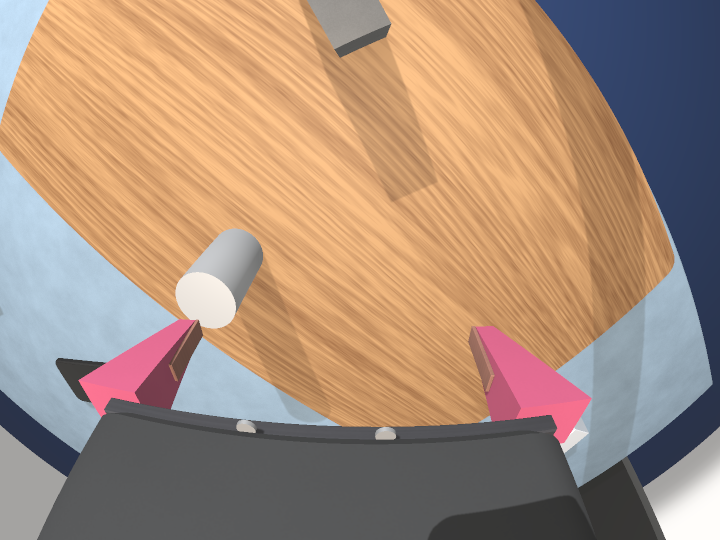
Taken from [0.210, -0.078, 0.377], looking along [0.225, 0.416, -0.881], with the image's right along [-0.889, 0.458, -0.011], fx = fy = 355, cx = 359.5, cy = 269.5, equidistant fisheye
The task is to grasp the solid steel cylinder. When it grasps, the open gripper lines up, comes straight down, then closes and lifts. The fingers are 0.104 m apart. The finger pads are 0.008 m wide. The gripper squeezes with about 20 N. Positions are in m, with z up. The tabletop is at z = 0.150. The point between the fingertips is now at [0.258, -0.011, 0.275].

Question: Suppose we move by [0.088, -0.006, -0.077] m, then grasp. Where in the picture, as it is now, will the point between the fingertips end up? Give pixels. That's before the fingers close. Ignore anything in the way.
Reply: [218, 296]

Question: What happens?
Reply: It's held firmly, and lifts cleanly.
